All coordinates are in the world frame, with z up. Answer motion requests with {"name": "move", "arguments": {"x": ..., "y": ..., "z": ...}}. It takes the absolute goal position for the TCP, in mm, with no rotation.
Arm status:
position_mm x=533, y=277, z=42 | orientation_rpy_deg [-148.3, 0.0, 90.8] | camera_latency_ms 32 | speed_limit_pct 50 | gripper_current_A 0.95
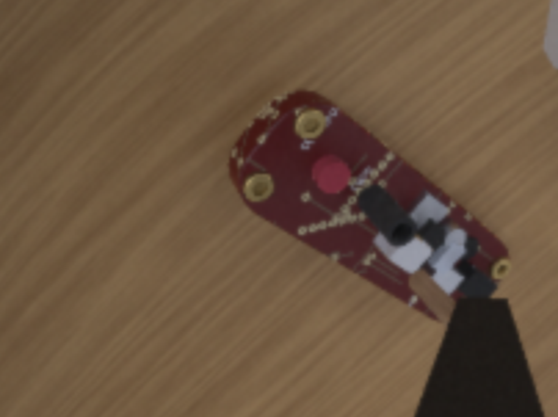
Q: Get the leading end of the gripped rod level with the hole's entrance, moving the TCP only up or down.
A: {"name": "move", "arguments": {"x": 533, "y": 277, "z": 28}}
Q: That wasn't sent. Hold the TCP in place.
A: {"name": "move", "arguments": {"x": 533, "y": 277, "z": 42}}
